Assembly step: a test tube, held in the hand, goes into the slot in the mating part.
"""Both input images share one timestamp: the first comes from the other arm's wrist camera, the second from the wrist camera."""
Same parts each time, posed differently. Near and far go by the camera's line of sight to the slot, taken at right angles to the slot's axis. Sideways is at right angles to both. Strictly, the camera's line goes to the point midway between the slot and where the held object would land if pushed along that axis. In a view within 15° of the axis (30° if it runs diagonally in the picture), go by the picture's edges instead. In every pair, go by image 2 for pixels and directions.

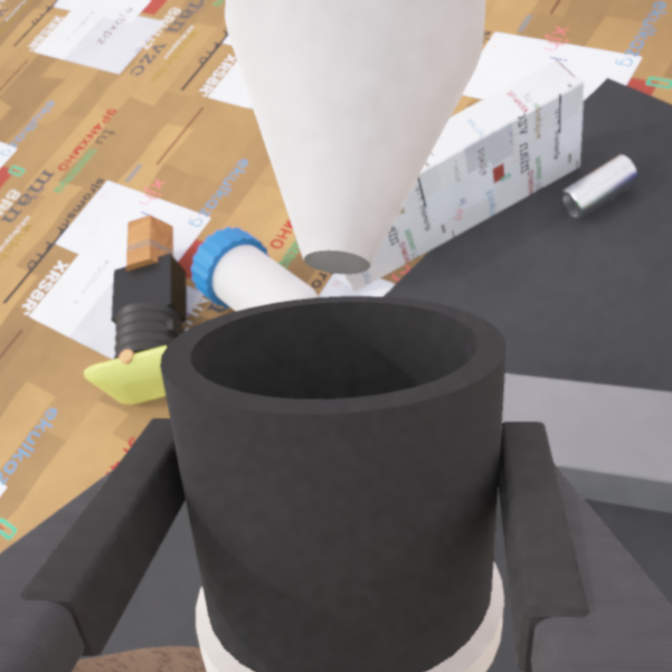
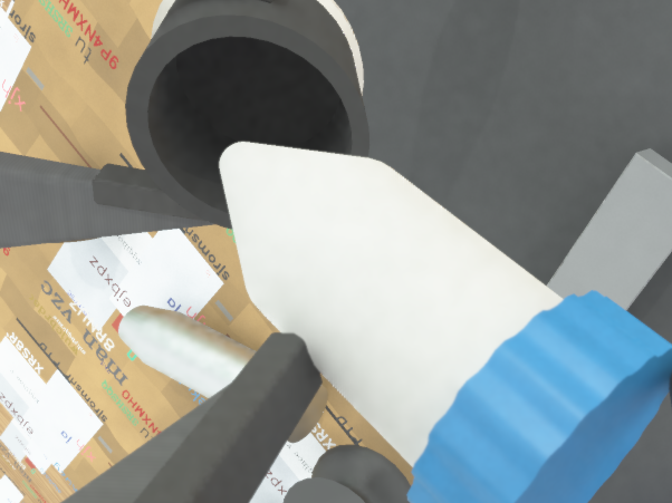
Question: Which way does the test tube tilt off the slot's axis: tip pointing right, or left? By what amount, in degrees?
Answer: Left, 33 degrees
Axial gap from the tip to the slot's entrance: 9 mm

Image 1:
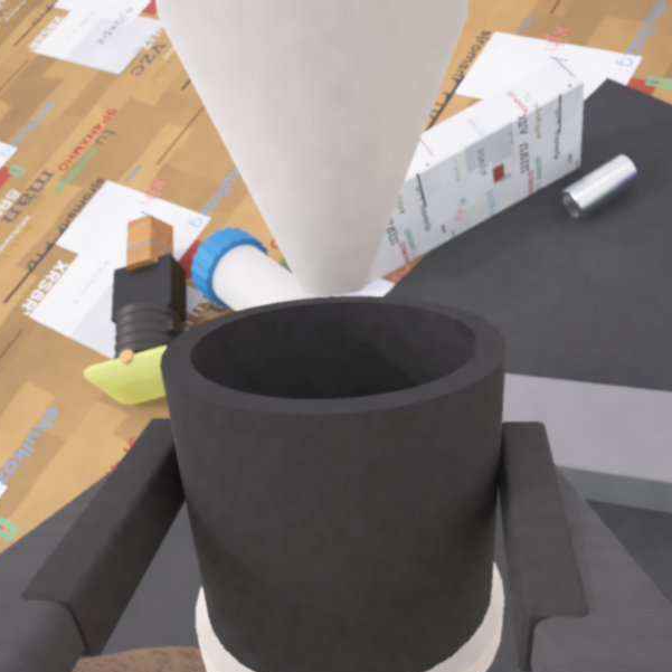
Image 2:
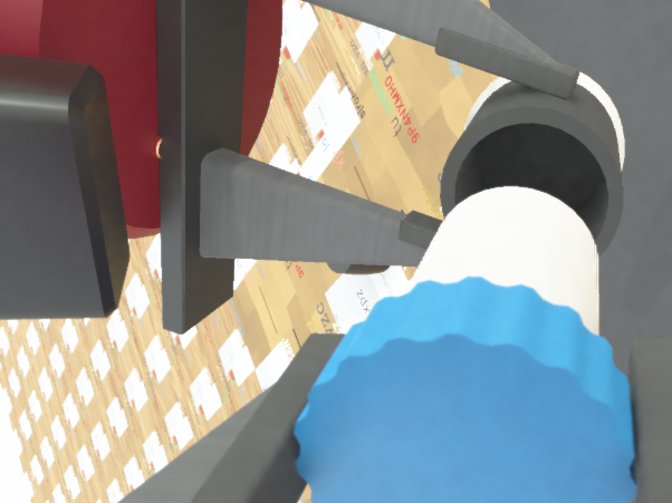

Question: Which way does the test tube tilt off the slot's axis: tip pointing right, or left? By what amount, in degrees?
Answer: 0 degrees
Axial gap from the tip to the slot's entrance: 6 mm

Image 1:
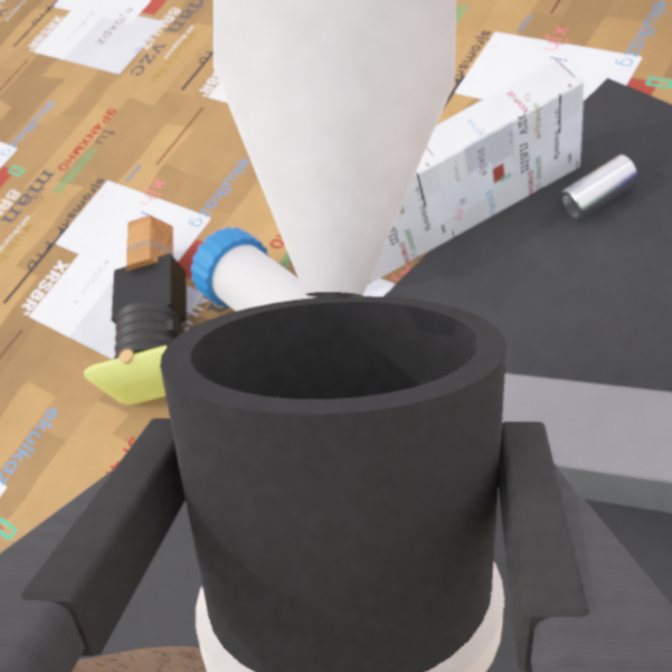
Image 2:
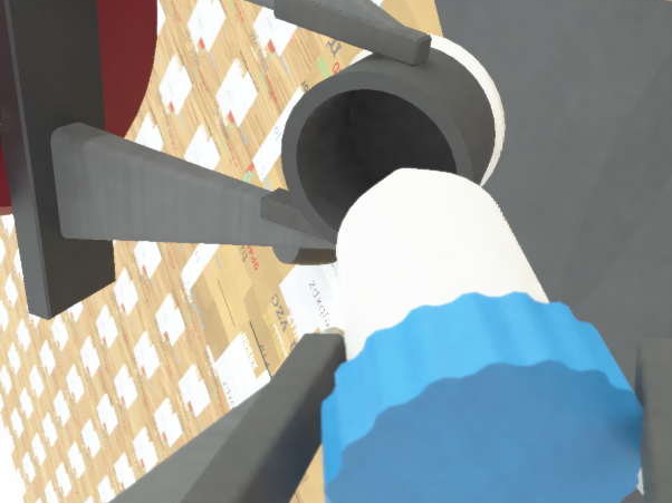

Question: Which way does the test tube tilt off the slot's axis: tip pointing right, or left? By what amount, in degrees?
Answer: Left, 21 degrees
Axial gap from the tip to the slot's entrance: 3 mm

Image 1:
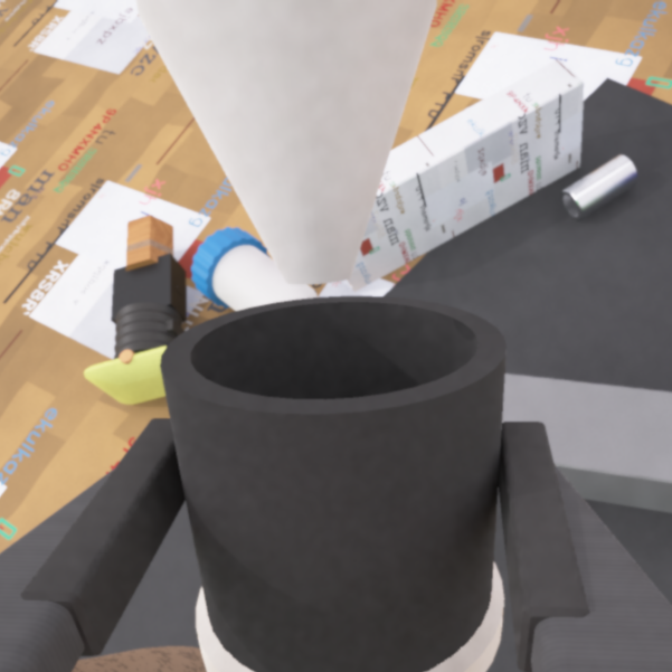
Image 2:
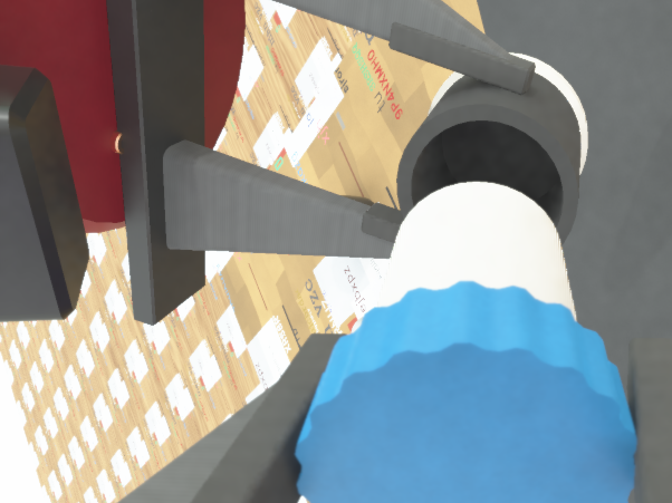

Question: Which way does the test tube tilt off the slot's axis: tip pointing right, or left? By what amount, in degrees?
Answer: Left, 7 degrees
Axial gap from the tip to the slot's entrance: 7 mm
